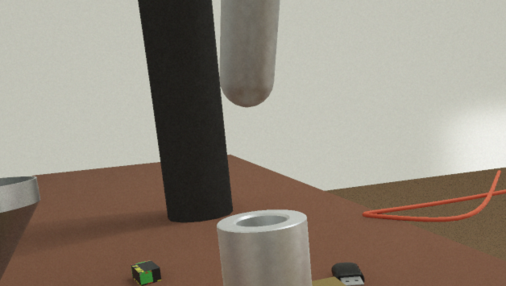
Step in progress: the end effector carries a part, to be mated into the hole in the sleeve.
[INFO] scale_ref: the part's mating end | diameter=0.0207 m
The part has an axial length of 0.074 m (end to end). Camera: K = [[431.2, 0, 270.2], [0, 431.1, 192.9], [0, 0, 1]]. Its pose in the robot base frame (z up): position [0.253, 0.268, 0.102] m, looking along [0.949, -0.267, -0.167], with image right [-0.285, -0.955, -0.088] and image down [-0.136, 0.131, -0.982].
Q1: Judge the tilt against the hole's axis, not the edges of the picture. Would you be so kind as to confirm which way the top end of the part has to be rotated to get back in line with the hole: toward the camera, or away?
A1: Away

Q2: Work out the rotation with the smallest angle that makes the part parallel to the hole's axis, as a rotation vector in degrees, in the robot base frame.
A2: [-4, 18, 0]

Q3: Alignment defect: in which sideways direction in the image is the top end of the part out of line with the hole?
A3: Right

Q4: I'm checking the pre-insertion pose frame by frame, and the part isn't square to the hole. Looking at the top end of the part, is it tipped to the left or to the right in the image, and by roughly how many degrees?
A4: To the right, about 8°

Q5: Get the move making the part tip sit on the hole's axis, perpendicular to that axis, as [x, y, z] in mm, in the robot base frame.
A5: [-1.2, -1.8, 0.0]

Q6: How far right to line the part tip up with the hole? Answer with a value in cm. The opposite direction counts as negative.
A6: +0.2

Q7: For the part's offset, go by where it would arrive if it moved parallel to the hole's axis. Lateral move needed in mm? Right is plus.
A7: 2 mm

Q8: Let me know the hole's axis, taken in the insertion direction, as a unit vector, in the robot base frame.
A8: [0.00, 0.00, -1.00]

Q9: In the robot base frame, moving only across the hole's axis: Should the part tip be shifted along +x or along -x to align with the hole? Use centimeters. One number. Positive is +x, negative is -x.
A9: -0.1

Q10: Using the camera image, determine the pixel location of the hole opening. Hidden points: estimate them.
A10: [261, 219]

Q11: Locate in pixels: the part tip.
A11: [245, 106]

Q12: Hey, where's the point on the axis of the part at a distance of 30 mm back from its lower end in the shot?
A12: [249, 23]

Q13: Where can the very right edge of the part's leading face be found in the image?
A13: [250, 106]

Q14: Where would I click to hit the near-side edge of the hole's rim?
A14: [262, 225]

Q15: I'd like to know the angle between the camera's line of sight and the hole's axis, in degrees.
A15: 77 deg

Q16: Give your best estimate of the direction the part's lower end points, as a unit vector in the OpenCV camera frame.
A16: [-0.07, 0.90, 0.43]

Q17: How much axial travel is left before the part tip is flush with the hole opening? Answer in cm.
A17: 4.5 cm

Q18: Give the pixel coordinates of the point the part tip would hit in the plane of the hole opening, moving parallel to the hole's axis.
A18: [256, 219]

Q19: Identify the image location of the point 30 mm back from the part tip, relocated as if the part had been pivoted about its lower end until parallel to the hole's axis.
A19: [237, 25]
